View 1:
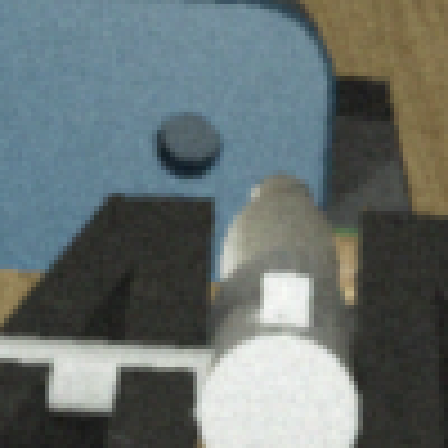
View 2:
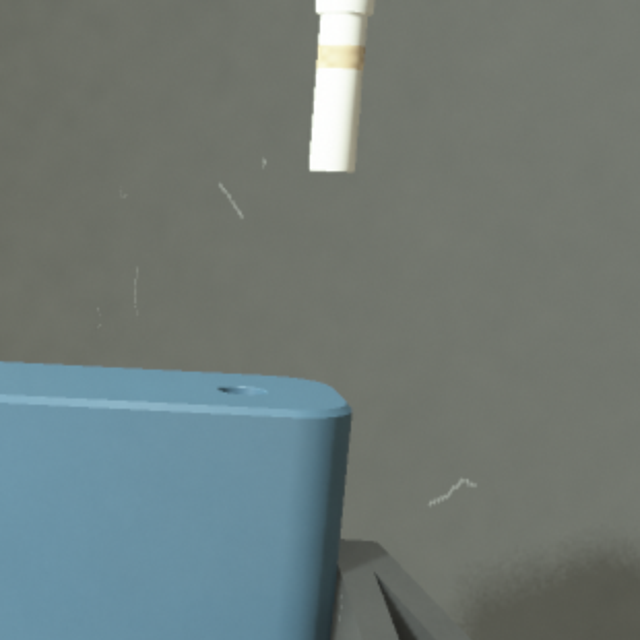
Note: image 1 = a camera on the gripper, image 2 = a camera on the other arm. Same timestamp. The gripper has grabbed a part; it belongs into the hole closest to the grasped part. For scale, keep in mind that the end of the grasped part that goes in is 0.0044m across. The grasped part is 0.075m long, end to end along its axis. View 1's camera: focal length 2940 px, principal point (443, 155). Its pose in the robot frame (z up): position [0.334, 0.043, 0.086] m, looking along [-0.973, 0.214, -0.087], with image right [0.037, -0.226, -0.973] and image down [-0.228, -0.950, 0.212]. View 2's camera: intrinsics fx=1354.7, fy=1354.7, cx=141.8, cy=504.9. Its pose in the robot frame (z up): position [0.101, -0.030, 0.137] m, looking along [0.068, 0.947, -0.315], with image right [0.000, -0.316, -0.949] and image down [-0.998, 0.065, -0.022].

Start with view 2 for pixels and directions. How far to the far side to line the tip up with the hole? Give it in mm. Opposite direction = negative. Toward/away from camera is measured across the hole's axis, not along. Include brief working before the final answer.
Tip at (331, 170), hole at (242, 390)
Gap along the axis ≈ 21.9 mm
Pushed straight in, it lands at (311, 396)
Its miss has a component of 1.0 px to the near side
Scale that way ≈ 1.63 px/mm
Offset = 1.0 / 1.63 = 0.6 mm
Final answer: 0.6
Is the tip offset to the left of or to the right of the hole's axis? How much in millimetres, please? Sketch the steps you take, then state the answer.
Tip at (331, 170), hole at (242, 390)
Gap along the axis ≈ 21.9 mm
Pushed straight in, it lands at (311, 396)
Its miss has a component of 69.8 px right
Scale that way ≈ 10.01 px/mm
Offset = 69.8 / 10.01 = 7.0 mm
Final answer: 7.0 mm right
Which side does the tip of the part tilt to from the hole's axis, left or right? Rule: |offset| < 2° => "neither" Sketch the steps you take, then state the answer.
Tip at (331, 170)
10 mm back along its center line: (340, 61)
If it were straight, that would be at (341, 61)
The difference has a component of 0.9 px left
At about 10.71 px/mm, that's 0.9 / 10.71 = 0.1 mm
Its back end leans asin(0.1 / 10) = 1° that way, so its tip points right
Final answer: neither
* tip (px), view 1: (282, 205)
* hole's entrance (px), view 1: (188, 145)
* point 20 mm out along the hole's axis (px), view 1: (181, 172)
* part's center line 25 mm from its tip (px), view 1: (281, 254)
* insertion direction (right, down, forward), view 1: [-0.06, -0.09, 0.99]
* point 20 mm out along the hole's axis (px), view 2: (257, 186)
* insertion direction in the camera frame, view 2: [-0.06, 0.97, 0.25]
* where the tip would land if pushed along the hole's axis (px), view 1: (279, 172)
